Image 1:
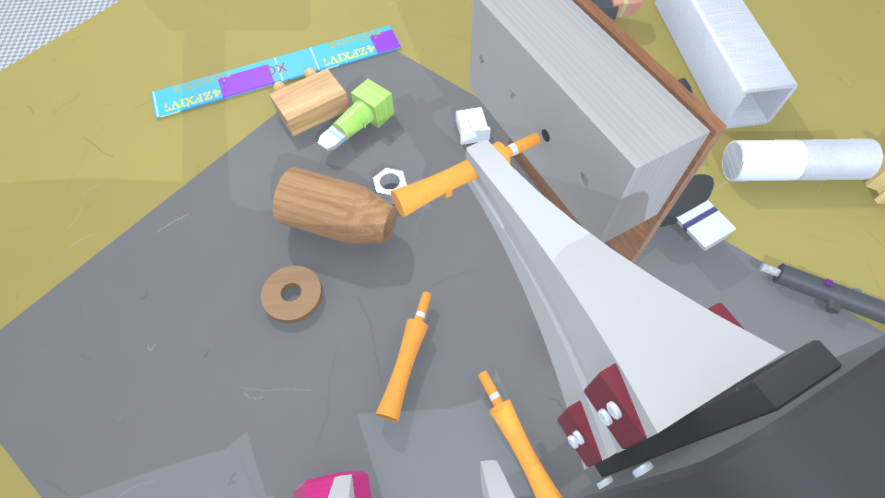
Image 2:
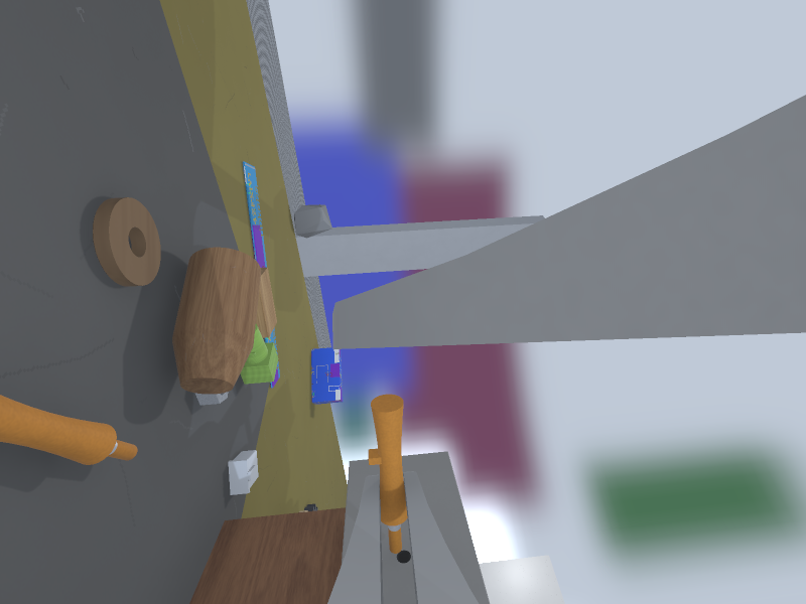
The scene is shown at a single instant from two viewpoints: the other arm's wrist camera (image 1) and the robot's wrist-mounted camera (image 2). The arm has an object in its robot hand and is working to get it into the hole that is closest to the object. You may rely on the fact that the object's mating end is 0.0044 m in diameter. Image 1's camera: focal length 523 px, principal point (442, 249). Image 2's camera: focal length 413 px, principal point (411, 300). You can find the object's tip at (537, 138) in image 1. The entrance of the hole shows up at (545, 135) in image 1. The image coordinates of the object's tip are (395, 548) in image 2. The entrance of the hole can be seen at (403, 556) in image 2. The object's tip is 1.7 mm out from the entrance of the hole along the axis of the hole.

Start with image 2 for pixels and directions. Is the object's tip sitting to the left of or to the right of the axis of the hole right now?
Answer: left
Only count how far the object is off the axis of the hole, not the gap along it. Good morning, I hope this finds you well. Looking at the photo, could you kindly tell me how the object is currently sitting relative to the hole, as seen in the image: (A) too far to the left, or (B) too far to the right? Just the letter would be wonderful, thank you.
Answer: A
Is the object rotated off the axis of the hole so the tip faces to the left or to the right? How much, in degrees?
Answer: left, 1°
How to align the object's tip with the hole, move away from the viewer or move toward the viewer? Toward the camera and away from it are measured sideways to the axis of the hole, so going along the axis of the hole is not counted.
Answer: toward
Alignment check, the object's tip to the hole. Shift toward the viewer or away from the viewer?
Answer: toward
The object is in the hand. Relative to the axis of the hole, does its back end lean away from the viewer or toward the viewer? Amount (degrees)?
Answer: toward, 1°
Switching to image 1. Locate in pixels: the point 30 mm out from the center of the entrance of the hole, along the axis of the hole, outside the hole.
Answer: (474, 168)
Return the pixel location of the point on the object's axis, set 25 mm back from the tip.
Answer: (479, 165)
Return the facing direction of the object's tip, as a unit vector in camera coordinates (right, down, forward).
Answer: [0.87, -0.44, 0.24]
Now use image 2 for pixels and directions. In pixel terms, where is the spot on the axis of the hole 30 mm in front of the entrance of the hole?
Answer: (399, 485)
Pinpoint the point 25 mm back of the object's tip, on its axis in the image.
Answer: (392, 490)
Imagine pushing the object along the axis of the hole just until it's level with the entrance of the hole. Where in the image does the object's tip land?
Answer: (395, 552)
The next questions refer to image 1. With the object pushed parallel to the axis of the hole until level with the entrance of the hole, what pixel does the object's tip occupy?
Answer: (541, 136)
